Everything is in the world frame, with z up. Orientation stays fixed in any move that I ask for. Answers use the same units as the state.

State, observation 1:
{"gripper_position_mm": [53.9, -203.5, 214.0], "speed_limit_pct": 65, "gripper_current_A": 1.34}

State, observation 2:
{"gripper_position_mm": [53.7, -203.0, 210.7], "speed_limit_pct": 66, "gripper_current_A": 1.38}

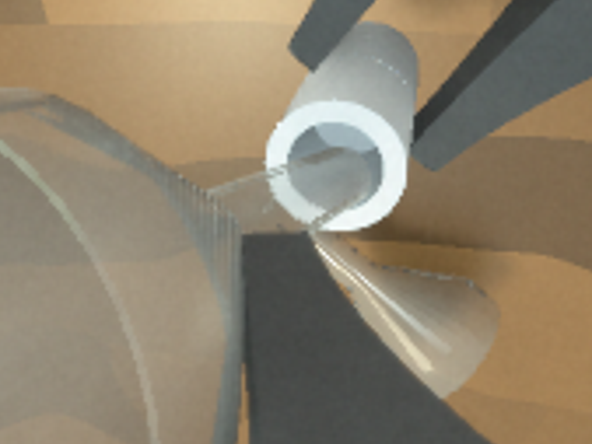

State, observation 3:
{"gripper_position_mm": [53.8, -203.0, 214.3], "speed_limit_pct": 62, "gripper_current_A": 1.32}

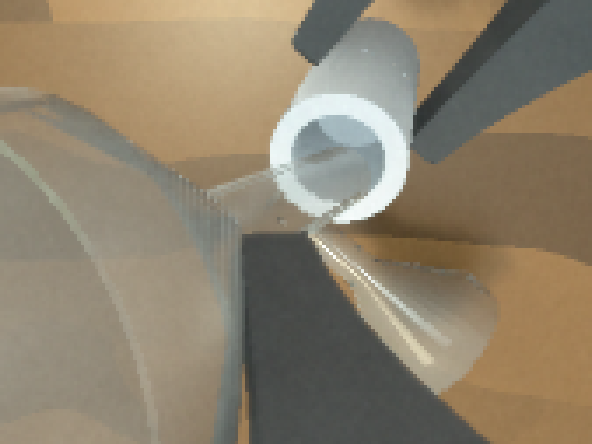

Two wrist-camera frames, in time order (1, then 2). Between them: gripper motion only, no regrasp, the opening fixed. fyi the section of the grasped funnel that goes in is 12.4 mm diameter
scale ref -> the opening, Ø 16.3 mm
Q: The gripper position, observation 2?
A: [53.7, -203.0, 210.7]
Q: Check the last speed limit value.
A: 62%
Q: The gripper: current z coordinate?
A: 214.3 mm
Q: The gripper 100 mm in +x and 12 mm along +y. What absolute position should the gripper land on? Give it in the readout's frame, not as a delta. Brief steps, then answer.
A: Now at [53.8, -203.0, 214.3]
Move by [100.0, 12.0, 0.0]
x: 53.8 + 100.0 = 153.8
y: -203.0 + 12.0 = -191.0
z: 214.3 + 0.0 = 214.3
Final answer: [153.8, -191.0, 214.3]
